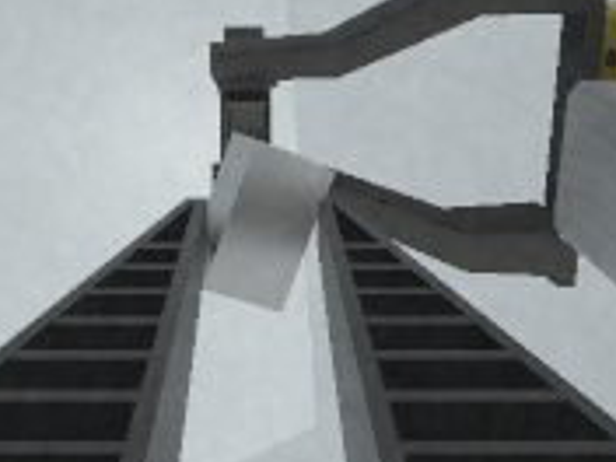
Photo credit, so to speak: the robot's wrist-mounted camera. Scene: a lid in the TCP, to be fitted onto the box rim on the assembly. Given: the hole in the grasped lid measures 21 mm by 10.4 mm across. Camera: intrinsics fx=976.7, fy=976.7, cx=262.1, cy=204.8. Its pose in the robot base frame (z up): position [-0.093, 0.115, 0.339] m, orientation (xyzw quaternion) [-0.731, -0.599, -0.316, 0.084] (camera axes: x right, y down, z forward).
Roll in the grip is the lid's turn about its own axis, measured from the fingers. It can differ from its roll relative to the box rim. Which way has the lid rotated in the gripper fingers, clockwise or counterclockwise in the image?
Clockwise

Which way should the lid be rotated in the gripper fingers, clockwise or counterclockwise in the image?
Counterclockwise

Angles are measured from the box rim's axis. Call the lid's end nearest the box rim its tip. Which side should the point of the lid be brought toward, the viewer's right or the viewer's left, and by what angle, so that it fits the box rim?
The viewer's right, 14°

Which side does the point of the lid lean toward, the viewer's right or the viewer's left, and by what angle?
The viewer's left, 14°

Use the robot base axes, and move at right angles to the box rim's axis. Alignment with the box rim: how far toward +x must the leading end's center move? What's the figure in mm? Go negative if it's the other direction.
5.3

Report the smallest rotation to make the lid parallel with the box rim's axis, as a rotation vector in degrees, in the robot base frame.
[15, 4, 3]

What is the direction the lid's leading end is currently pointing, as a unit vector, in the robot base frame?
[0.13, 0.31, -0.94]

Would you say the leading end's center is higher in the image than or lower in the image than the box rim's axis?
higher

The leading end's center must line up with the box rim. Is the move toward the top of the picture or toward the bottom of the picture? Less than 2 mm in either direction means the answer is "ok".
down

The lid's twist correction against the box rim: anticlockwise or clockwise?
The twist correction is anticlockwise.

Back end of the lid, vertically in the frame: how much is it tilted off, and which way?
7°, up

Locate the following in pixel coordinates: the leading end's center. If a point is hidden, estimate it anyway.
(245, 210)

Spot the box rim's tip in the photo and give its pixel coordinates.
(245, 143)

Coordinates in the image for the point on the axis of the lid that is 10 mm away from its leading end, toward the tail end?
(260, 222)

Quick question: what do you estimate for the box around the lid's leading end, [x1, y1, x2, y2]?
[183, 130, 306, 286]

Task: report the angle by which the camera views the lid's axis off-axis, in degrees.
19°

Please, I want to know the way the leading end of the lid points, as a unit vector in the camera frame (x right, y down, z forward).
[-0.26, -0.20, 0.94]

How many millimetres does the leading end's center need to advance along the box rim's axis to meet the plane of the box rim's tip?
Can't tell exactly at this size: probably 44 to 68 mm. A closer look would settle it.

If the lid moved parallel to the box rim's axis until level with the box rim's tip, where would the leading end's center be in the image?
(244, 122)
